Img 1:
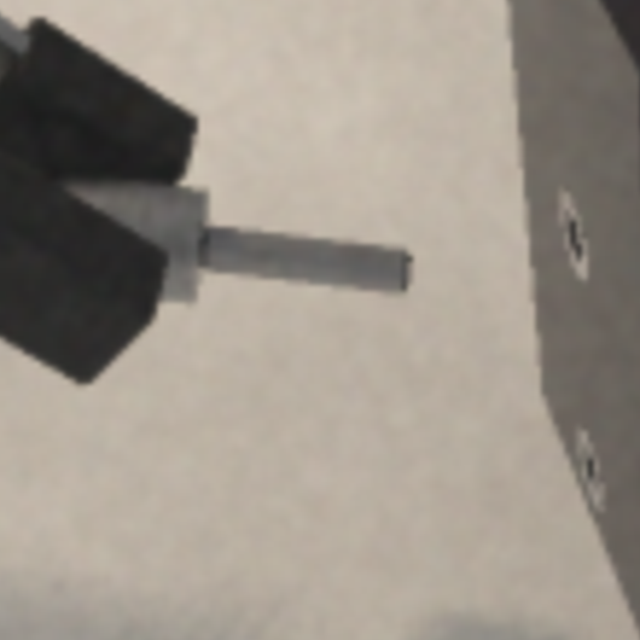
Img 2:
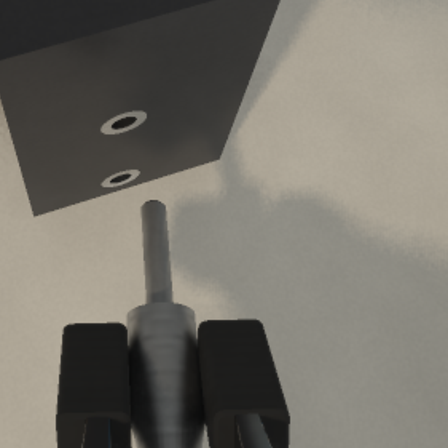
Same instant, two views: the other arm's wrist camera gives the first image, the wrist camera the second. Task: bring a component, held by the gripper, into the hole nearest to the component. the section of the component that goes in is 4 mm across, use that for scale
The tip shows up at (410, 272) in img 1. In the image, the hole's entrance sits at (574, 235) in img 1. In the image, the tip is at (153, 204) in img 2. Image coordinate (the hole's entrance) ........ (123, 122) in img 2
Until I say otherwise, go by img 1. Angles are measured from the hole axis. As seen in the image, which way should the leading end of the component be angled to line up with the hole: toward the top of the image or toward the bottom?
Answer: top
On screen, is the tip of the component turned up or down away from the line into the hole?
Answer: down
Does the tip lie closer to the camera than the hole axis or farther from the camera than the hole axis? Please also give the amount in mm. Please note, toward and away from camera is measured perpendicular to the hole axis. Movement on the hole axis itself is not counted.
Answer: 0.1 mm closer
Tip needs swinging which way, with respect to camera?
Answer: Away from the camera.
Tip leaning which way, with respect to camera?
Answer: Toward the camera.
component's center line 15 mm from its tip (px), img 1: (236, 251)
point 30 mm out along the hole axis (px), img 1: (237, 314)
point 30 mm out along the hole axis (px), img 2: (186, 298)
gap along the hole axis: 14.8 mm
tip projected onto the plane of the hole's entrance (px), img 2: (123, 122)
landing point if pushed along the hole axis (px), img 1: (574, 234)
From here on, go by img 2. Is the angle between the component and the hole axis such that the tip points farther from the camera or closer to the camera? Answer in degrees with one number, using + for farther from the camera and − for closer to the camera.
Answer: 15
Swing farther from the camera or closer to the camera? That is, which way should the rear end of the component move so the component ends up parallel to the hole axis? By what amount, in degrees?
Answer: 15° farther
